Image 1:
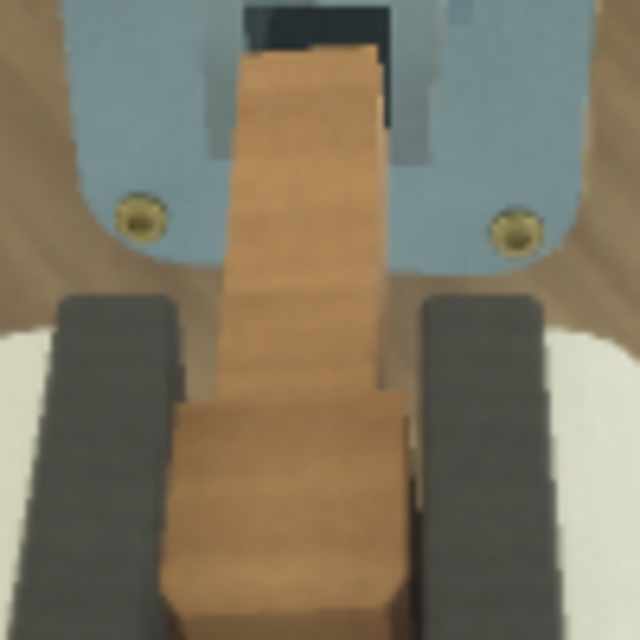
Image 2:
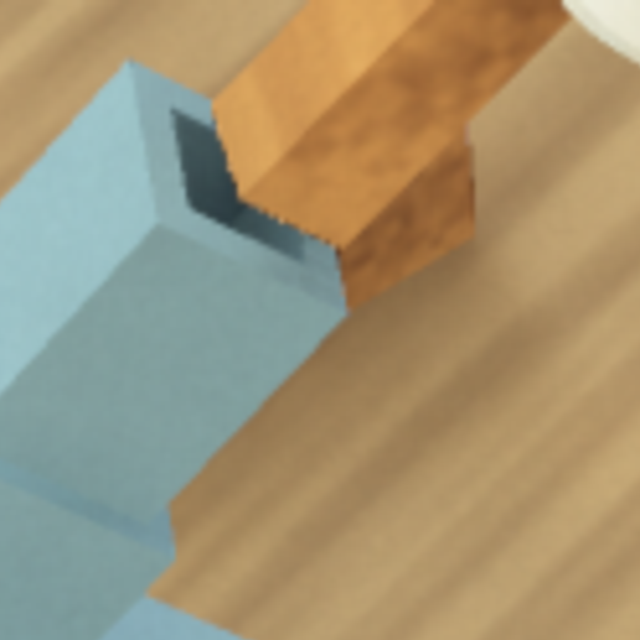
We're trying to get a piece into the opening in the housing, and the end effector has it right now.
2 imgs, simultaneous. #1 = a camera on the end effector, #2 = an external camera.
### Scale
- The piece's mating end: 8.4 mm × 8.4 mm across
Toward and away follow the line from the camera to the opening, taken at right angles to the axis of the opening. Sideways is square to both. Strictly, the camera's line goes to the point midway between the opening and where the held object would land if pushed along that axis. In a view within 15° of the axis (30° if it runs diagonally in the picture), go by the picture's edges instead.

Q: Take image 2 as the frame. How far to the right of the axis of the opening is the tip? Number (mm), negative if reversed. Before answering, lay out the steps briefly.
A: Tip at [272, 181], opening at [238, 186]
Gap along the axis ≈ 1.4 mm
Pushed straight in, it lands at [258, 196]
Its miss has a component of 21.4 px right
Scale that way ≈ 16.52 px/mm
Offset = 21.4 / 16.52 = 1.3 mm
So: 1.3
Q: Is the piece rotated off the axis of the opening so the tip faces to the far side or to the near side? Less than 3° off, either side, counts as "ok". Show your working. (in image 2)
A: If it were straight, the piece would be seen about 61° from end-on
It's seen about 67° from end-on
Its rear end leans 67 - 61 = 6° to the far side, so its tip points to the near side
So: Near side
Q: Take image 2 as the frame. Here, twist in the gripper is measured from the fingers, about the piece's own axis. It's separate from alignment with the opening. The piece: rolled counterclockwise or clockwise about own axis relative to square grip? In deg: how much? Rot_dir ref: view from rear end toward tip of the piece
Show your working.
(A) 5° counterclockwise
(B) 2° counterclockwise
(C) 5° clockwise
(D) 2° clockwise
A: Across its tip, its midline runs from [221, 154] to [322, 207]
Square in the fingers, that would run from [220, 151] to [323, 210]
So it's rolled about 5° counterclockwise
So: A
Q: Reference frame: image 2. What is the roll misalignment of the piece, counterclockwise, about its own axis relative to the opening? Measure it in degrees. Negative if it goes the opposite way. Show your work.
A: Across its tip, its midline runs from [221, 154] to [322, 207]
Matched to the opening, that would run from [220, 151] to [323, 210]
So it's rolled about 5° counterclockwise
So: 5
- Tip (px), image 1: [316, 100]
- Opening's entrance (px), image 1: [317, 67]
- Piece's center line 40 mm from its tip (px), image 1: [297, 586]
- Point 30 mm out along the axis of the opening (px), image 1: [268, 373]
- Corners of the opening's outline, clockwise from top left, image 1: [243, 2], [390, 7], [389, 130], [248, 125]
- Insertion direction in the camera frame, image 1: [0.06, -0.64, 0.76]
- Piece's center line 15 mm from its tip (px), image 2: [432, 16]
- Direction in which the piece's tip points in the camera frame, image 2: [-0.66, 0.59, 0.46]
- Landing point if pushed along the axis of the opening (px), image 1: [318, 88]
